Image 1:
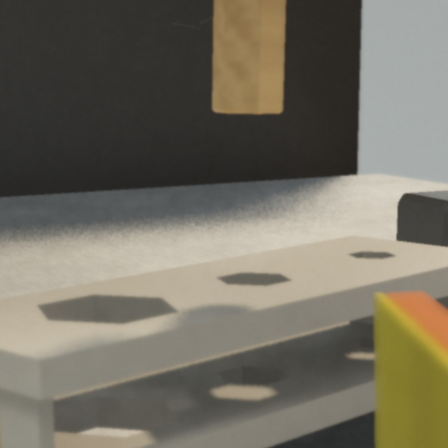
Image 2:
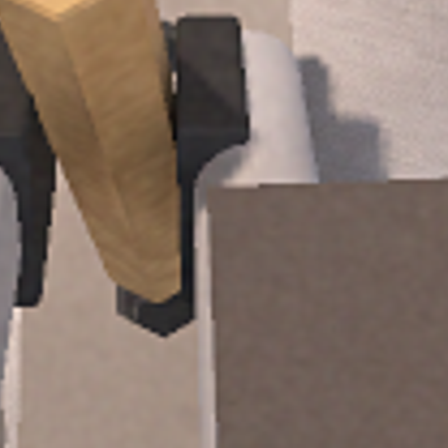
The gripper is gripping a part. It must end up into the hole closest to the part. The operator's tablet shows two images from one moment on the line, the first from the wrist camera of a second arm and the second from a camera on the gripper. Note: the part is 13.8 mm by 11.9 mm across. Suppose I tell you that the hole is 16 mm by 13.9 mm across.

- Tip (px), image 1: (247, 112)
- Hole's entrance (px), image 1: (254, 278)
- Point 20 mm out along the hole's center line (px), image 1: (254, 180)
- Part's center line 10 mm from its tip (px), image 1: (248, 58)
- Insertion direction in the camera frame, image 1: [0.01, 0.96, 0.26]
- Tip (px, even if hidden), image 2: (156, 253)
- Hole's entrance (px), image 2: (163, 287)
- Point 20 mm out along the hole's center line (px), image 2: (149, 249)
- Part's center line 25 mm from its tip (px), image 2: (134, 183)
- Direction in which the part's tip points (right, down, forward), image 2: [0.06, 0.51, 0.86]
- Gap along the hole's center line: 33.5 mm
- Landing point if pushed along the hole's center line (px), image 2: (179, 316)
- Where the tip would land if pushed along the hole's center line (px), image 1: (246, 283)

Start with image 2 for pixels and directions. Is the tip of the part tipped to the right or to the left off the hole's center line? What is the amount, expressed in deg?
Left, 1°

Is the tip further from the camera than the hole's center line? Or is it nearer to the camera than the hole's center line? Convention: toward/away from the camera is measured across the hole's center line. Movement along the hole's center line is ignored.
Nearer

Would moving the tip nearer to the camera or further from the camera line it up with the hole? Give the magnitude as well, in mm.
Further, 5.2 mm

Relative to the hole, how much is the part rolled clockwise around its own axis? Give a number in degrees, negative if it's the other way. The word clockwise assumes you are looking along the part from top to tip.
-1
